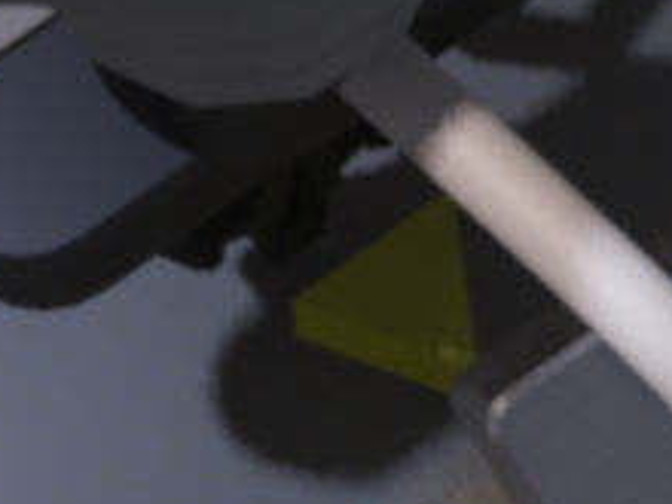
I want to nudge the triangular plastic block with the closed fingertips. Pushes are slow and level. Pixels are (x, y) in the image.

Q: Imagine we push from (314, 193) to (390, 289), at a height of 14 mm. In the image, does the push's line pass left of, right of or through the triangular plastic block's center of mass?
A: Through it

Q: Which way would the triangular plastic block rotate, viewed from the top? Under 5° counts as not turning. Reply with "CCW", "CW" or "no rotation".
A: no rotation
